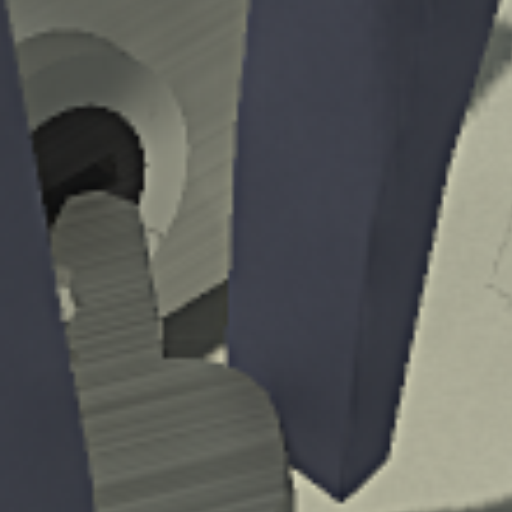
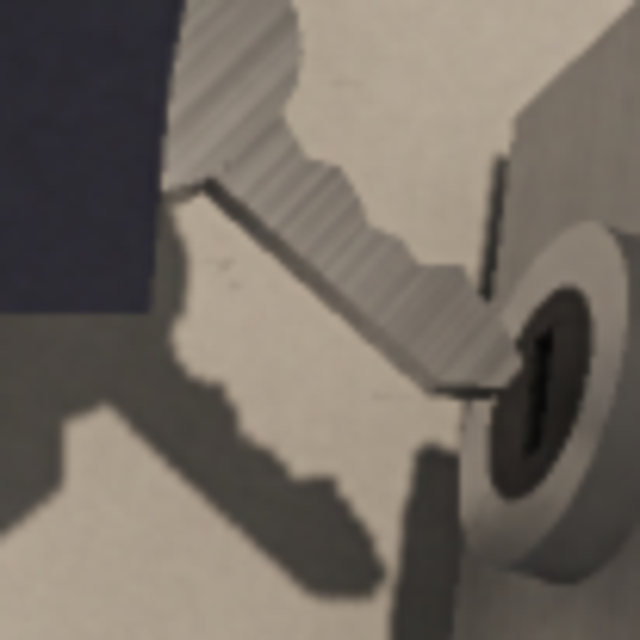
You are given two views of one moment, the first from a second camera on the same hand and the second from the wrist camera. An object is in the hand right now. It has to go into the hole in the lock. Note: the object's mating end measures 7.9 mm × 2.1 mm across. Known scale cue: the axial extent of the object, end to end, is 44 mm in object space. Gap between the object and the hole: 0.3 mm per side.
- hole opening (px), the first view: [71, 192]
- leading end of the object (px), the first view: [86, 204]
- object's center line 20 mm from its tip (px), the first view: [110, 374]
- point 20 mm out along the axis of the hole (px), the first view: [223, 304]
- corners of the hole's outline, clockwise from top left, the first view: [22, 204], [112, 152], [118, 181], [30, 233]
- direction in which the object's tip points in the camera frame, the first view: [-0.11, -0.77, 0.63]
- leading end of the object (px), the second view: [505, 382]
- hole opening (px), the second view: [538, 393]
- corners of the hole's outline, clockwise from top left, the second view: [535, 340], [555, 324], [542, 448], [521, 462]
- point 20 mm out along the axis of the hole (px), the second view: [236, 302]
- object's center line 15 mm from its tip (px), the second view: [324, 219]
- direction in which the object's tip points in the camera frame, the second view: [0.74, 0.68, -0.06]
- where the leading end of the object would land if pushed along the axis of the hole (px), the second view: [538, 392]
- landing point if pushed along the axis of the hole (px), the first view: [70, 193]
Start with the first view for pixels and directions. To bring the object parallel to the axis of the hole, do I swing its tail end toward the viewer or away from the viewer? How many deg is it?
16 degrees away
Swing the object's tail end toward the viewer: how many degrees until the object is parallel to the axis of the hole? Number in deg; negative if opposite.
-16
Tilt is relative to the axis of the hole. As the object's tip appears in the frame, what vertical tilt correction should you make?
Tip tilted down
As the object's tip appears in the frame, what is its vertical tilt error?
Tip tilted up
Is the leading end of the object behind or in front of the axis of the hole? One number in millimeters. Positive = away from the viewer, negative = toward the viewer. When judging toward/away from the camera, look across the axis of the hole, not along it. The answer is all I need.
0
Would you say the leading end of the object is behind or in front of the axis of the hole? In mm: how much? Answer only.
0 mm
